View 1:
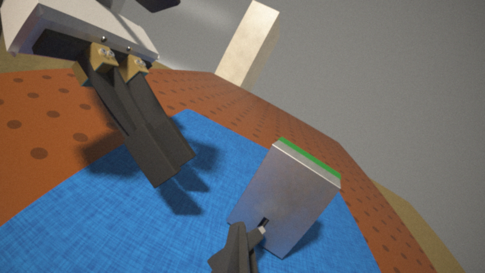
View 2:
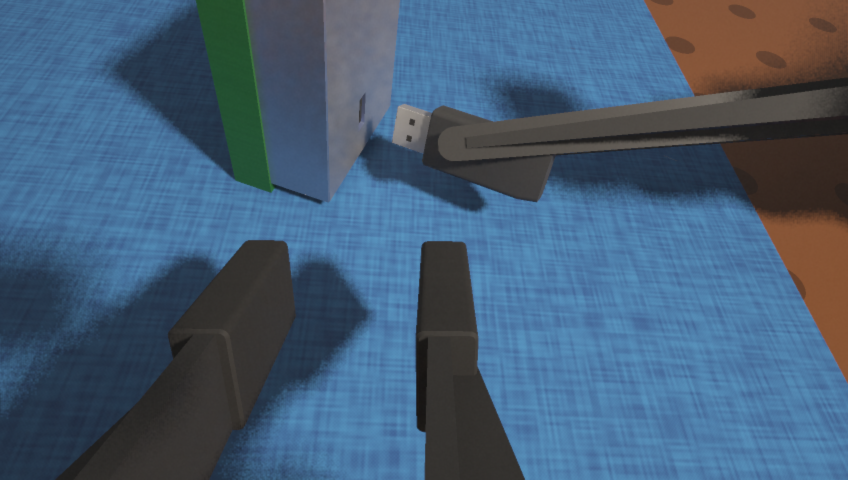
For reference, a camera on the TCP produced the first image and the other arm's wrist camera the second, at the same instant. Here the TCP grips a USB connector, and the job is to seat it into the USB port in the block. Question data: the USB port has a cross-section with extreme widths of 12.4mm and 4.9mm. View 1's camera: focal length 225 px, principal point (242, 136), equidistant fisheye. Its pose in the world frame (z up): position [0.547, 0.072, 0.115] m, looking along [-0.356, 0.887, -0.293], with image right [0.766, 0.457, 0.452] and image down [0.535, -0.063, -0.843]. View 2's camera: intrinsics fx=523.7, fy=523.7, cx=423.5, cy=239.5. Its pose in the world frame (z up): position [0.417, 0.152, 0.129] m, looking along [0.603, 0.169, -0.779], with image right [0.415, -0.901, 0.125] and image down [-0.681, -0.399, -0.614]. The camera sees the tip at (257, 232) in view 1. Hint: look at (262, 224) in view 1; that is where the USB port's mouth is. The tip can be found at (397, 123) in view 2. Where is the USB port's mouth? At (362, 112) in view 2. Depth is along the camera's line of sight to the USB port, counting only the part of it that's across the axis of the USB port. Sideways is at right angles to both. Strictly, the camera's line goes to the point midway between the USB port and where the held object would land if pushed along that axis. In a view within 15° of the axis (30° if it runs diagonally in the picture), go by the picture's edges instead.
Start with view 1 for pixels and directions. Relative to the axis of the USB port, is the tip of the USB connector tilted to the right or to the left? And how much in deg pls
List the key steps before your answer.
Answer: Tip at (257, 232)
10 mm back along its center line: (251, 237)
If it were straight, that would be at (252, 239)
The difference has a component of 2.2 px to the left
At about 1.51 px/mm, that's 2.2 / 1.51 = 1.5 mm
Its rear end leans asin(1.5 / 10) = 9° that way, so its tip points to the right
Answer: 9° right
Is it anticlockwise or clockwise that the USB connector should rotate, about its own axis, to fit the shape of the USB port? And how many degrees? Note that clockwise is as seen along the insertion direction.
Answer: 21° anticlockwise
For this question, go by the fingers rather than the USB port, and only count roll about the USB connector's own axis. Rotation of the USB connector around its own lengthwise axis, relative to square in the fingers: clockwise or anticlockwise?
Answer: anticlockwise
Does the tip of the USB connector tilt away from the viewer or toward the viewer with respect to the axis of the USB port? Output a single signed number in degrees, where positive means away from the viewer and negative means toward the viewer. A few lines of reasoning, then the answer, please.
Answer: If it were straight, the USB connector would be seen about 36° from end-on
It's seen about 30° from end-on
Its rear end leans 36 - 30 = 6° toward the viewer, so its tip points away from the viewer
Answer: 6
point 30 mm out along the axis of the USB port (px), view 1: (248, 245)
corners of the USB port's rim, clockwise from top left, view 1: (264, 216), (269, 220), (261, 231), (255, 227)
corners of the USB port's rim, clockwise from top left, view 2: (365, 91), (364, 123), (358, 131), (359, 100)
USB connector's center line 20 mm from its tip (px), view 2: (455, 143)
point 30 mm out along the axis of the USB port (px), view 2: (451, 140)
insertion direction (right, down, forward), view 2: [-0.94, -0.32, 0.10]
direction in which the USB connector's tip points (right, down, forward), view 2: [-0.89, -0.36, 0.28]
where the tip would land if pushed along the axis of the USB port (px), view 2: (362, 111)
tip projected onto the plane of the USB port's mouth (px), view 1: (262, 224)
